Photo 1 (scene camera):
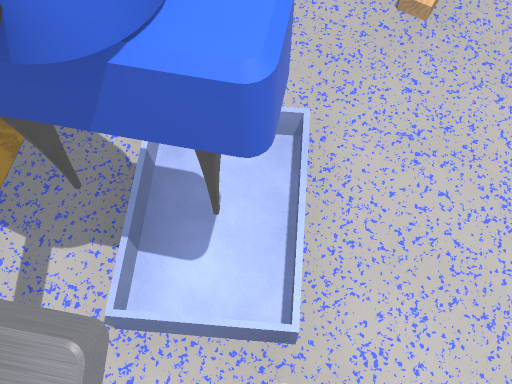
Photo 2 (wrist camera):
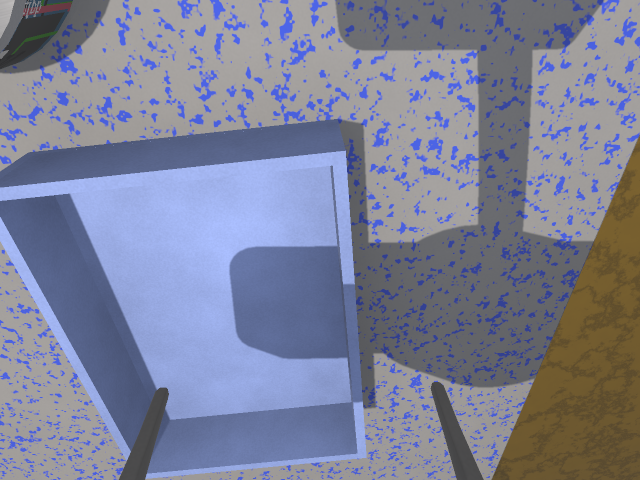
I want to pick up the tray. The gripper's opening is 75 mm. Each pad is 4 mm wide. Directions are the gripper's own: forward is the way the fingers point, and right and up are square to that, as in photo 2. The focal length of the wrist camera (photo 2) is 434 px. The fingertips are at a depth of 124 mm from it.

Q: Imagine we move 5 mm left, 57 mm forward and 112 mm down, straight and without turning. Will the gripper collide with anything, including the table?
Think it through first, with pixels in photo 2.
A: Path of the gripper's tip: (301, 388) to (292, 442)
Height above the table: 64 mm to 7 mm
After 102 mm, a finger hits the tray at (209, 468).
Answer: Yes.

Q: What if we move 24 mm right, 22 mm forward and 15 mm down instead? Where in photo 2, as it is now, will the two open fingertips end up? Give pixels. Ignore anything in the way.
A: (261, 365) and (474, 361)

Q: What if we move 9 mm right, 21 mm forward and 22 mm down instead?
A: (220, 383) and (431, 379)

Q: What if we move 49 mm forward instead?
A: (201, 284) and (398, 282)

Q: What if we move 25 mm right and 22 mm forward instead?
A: (261, 335) and (487, 331)

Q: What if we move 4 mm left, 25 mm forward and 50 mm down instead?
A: (194, 424) and (384, 419)

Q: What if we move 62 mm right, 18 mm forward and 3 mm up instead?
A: (377, 335) and (604, 331)

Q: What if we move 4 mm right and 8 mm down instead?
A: (186, 410) and (439, 404)

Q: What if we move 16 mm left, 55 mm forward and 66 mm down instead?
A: (188, 390) and (347, 387)
